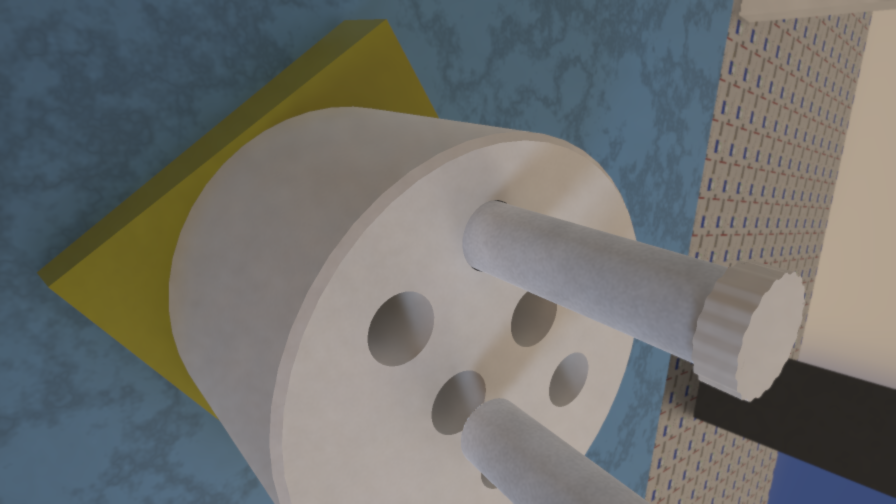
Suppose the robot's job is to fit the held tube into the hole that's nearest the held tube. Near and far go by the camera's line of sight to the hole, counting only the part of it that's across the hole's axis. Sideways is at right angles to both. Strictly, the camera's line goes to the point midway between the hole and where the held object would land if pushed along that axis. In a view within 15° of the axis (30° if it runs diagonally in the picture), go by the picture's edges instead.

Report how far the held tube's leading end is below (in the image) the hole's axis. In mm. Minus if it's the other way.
1.0
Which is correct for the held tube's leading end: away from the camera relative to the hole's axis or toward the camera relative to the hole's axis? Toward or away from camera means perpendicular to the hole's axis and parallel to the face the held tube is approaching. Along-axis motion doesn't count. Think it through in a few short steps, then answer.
Tip at (487, 429), hole at (459, 402)
Gap along the axis ≈ 9.9 mm
Pushed straight in, it lands at (461, 409)
Its miss has a component of 4.7 px away from the camera
Scale that way ≈ 2.67 px/mm
Offset = 4.7 / 2.67 = 1.8 mm
Answer: Away
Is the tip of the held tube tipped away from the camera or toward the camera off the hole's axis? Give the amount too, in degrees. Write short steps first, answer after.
Tip at (487, 429)
20 mm back along its center line: (545, 477)
If it were straight, that would be at (552, 476)
The difference has a component of 5.1 px toward the camera
At about 2.57 px/mm, that's 5.1 / 2.57 = 2.0 mm
Its rear end leans asin(2.0 / 20) = 6° that way, so its tip points away from the camera
Answer: 6 degrees away
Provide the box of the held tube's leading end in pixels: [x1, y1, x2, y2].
[461, 399, 512, 458]
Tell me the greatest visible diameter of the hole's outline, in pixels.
71
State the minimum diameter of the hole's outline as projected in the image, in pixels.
45
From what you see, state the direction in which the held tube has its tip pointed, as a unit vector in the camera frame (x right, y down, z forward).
[-0.53, -0.24, 0.81]
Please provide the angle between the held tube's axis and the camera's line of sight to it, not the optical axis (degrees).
48
